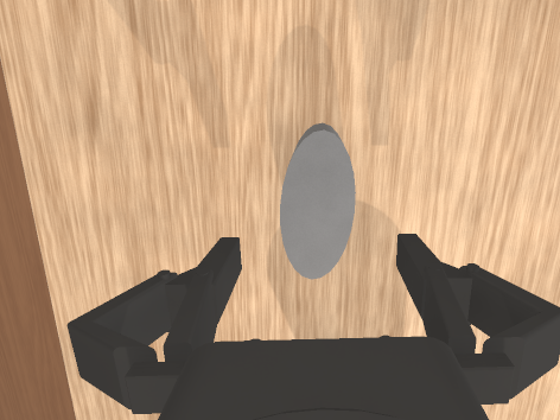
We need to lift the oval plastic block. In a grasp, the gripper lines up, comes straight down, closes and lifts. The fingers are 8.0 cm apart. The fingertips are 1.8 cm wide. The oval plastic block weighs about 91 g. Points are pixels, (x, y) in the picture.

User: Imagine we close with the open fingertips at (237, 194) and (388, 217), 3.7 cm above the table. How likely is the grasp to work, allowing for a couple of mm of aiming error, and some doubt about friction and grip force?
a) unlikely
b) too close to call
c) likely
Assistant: c
